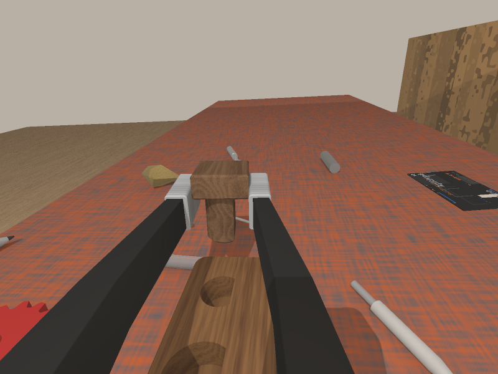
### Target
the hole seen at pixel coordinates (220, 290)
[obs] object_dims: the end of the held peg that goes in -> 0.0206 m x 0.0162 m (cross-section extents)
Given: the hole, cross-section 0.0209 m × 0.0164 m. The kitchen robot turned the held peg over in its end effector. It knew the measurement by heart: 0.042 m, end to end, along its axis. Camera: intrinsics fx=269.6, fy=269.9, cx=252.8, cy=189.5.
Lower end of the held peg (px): (225, 234)
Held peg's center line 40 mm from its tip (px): (222, 170)
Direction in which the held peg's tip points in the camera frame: [0.01, 0.93, 0.36]
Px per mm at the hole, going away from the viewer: 1.4
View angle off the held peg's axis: 60°
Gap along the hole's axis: 1.4 cm
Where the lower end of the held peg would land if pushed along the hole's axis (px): (227, 253)
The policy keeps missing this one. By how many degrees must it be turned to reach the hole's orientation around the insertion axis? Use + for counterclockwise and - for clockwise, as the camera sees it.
-6°
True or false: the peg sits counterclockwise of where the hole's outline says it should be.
True.
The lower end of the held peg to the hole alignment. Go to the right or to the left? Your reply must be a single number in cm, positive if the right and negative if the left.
-0.6
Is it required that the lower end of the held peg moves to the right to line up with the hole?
No
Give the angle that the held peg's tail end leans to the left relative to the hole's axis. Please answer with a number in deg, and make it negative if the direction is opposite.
-3
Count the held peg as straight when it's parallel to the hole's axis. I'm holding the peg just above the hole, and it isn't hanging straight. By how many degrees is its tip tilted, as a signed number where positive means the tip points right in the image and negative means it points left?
-3°
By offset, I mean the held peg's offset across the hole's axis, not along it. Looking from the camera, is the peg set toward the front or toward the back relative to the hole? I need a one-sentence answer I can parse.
It is set toward the back.
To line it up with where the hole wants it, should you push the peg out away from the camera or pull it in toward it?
Pull in
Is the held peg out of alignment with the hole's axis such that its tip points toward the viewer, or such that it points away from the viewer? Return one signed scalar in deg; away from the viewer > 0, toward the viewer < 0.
-3
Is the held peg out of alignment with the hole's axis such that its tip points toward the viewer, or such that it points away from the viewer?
Toward
